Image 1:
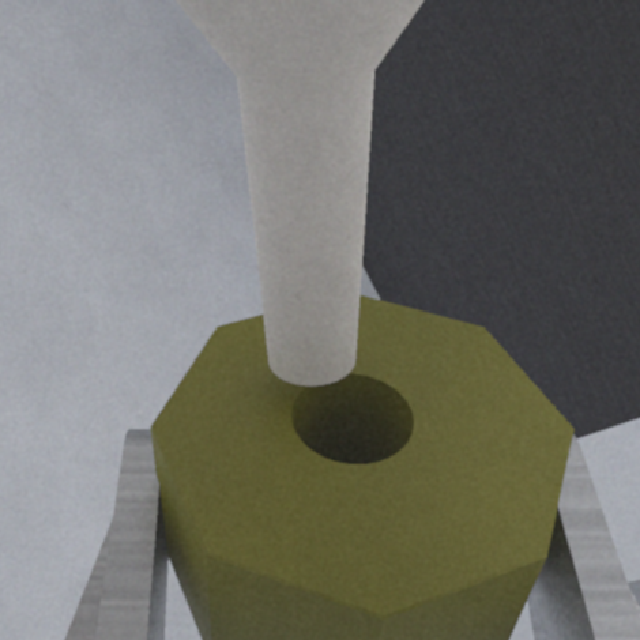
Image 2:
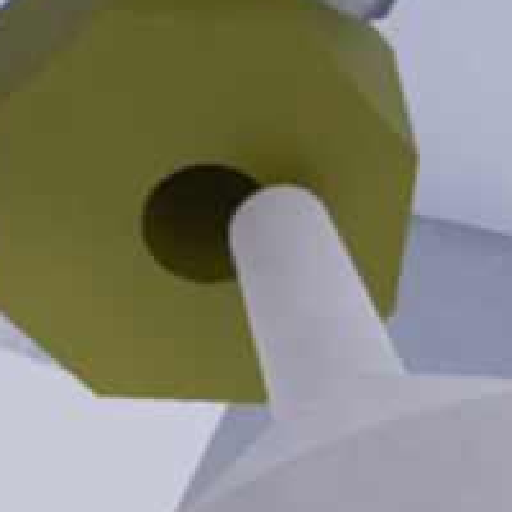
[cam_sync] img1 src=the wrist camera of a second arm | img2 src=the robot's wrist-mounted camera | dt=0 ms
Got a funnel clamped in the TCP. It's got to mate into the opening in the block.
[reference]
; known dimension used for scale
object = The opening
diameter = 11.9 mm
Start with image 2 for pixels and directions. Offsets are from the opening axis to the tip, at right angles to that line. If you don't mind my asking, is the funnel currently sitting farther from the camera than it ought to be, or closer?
closer

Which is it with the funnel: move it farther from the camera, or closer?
Move it farther from the camera, 1 mm.

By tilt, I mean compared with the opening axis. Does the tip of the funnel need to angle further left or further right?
Further right

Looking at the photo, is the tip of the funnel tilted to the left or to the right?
To the left.

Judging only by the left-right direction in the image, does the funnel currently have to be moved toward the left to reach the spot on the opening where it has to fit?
Yes
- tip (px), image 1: (311, 358)
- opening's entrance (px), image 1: (352, 416)
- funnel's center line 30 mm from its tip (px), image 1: (304, 47)
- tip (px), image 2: (279, 231)
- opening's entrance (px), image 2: (209, 225)
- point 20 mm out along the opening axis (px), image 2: (215, 359)
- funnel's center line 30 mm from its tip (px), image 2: (358, 445)
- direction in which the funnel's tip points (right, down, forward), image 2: [-0.22, -0.67, 0.71]
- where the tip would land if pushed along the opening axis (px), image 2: (277, 210)
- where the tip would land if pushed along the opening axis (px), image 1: (310, 382)

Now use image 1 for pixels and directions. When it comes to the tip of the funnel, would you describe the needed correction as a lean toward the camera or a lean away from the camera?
Away

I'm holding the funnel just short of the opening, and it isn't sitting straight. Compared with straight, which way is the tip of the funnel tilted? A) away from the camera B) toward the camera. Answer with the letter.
B
